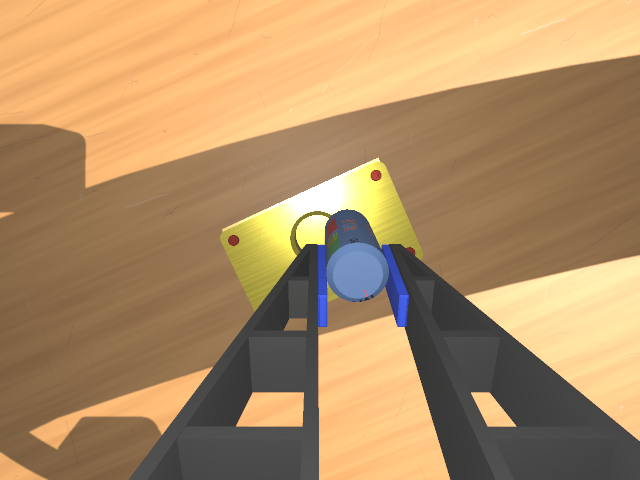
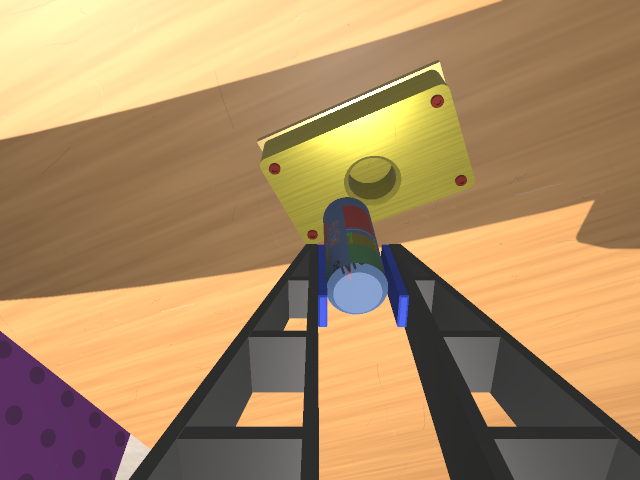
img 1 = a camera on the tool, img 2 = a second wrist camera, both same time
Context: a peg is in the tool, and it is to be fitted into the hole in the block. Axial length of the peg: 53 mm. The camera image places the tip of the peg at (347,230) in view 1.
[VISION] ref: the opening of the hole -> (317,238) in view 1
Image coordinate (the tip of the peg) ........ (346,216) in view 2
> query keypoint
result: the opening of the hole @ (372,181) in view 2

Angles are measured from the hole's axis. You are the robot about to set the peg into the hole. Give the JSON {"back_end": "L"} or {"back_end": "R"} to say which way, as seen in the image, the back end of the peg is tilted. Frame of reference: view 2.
{"back_end": "R"}
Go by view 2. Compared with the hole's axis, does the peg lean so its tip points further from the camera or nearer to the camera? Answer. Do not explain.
Further
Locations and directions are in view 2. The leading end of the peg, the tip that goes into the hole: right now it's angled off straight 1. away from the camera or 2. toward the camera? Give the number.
1
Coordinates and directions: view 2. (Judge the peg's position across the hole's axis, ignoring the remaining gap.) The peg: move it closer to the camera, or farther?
Closer
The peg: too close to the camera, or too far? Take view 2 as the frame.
Too far
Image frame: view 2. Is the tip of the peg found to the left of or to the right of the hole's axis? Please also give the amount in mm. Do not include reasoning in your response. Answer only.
13 mm left
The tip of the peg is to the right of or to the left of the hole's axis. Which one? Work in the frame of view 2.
Left
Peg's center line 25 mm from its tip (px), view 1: (351,248)
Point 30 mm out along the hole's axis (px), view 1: (317,246)
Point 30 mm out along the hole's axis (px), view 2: (380,222)
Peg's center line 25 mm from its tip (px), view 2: (350,247)
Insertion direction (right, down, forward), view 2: [0.00, -0.61, 0.79]
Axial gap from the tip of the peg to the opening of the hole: 19 mm
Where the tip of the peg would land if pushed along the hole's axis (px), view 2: (344,191)
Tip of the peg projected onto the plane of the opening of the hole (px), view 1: (344,227)
